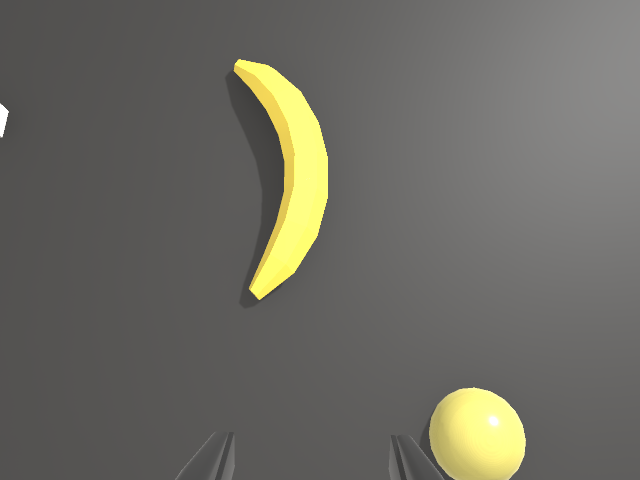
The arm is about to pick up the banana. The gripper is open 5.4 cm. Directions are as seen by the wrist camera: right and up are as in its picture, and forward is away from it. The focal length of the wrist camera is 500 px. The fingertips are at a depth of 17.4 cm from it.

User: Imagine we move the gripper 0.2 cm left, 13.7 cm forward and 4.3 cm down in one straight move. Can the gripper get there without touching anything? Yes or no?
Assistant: No

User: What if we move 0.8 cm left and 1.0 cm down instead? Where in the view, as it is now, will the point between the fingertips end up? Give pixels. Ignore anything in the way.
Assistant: [290, 478]

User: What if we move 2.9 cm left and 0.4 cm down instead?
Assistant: [229, 461]

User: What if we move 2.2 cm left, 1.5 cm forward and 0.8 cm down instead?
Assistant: [255, 455]
